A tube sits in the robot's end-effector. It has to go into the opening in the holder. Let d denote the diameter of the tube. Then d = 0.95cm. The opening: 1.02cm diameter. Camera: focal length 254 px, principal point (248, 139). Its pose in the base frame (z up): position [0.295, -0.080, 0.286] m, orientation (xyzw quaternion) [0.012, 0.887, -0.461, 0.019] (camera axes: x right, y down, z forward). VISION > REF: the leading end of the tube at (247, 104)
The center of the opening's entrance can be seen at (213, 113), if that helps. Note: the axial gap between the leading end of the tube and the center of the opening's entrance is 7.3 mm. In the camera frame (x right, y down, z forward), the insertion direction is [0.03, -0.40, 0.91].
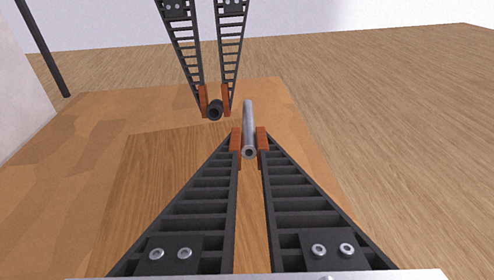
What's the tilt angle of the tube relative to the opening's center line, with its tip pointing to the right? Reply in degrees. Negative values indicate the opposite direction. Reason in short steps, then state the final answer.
Tip at (247, 104)
50 mm back along its center line: (248, 122)
If it were straight, that would be at (245, 122)
The difference has a component of 2.3 px to the right
At about 1.32 px/mm, that's 2.3 / 1.32 = 1.7 mm
Its rear end leans asin(1.7 / 50) = 2° that way, so its tip points to the left
=> -2
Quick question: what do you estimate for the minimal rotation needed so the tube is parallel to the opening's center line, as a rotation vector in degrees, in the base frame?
[0, 0, -2]
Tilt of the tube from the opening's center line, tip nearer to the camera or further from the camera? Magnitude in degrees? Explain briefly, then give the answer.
Tip at (247, 104)
50 mm back along its center line: (248, 122)
If it were straight, that would be at (245, 122)
The difference has a component of 1.0 px nearer to the camera
At about 1.25 px/mm, that's 1.0 / 1.25 = 0.8 mm
Its rear end leans asin(0.8 / 50) = 1° that way, so its tip points further from the camera
=> 1 degree further
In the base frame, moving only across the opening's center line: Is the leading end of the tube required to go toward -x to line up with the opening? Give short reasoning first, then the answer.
Move to the right ≈ -28.3 mm, along [-0.93, 0.09, -0.35]
Move further from the camera ≈ 21.3 mm, along [0.36, 0.17, -0.92]
x: -28.3 × -0.93 + 21.3 × 0.36 = 34.0 mm
=> No
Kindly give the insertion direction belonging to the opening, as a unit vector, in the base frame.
[-0.02, -0.98, -0.19]
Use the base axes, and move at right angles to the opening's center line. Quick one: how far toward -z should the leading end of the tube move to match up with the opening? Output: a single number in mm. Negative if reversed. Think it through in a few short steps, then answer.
Move to the right ≈ -28.3 mm, along [-0.93, 0.09, -0.35]
Move further from the camera ≈ 21.3 mm, along [0.36, 0.17, -0.92]
z: -28.3 × -0.35 + 21.3 × -0.92 = -9.7 mm
=> +9.7
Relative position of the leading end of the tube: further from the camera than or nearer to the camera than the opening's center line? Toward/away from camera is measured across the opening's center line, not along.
Nearer
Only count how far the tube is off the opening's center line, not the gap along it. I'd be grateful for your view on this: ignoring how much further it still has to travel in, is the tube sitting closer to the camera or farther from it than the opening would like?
closer
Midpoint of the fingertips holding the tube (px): (248, 136)
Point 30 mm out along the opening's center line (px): (208, 123)
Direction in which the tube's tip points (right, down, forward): [-0.01, -0.40, 0.92]
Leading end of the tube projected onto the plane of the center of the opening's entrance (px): (247, 102)
